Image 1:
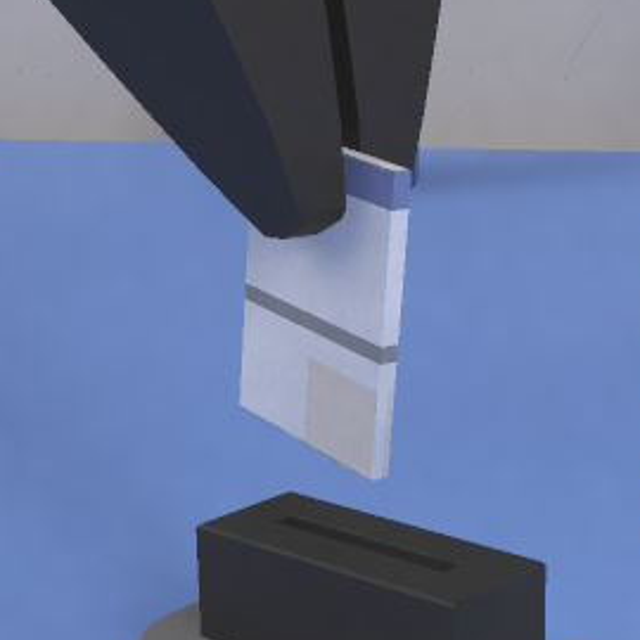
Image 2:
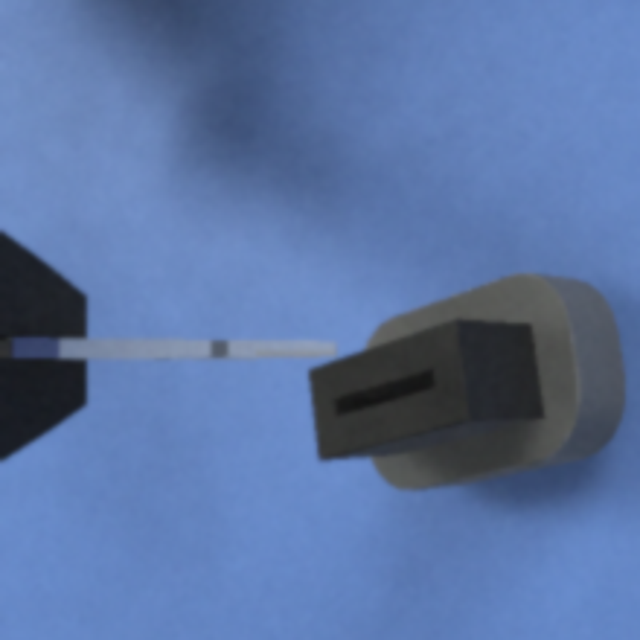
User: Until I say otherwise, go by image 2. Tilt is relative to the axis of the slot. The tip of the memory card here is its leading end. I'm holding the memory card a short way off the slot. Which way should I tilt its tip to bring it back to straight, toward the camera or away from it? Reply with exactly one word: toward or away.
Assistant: away
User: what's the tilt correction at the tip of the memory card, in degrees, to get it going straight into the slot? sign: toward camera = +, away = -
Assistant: -6.6°
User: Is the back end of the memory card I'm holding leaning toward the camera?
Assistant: No.
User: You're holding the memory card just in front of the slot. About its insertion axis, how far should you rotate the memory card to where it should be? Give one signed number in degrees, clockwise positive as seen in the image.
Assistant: -11.2°
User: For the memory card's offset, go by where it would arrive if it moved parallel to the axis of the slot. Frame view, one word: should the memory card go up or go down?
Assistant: down
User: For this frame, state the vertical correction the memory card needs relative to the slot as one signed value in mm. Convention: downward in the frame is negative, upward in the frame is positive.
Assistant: -6.4 mm
